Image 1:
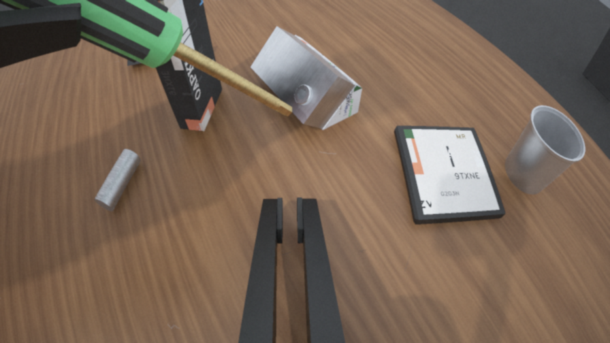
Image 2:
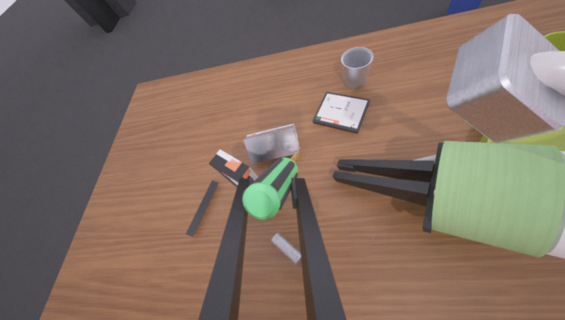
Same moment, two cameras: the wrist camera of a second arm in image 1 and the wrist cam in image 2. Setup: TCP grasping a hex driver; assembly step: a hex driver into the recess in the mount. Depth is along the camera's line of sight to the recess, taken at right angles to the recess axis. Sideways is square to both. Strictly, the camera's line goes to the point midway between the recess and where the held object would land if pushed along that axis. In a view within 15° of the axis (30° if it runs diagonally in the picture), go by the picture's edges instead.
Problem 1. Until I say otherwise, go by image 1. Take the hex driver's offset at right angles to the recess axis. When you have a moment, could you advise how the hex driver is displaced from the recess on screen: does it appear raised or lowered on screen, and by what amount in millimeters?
Lowered, 11 mm
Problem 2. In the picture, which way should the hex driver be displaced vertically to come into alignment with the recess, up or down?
Up
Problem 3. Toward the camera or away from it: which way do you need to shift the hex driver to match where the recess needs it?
Away
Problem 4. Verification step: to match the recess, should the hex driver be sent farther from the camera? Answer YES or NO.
YES
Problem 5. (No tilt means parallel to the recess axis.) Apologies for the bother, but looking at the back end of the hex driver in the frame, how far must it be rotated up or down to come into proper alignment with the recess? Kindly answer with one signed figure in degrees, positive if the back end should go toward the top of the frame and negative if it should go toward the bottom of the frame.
-10.8°
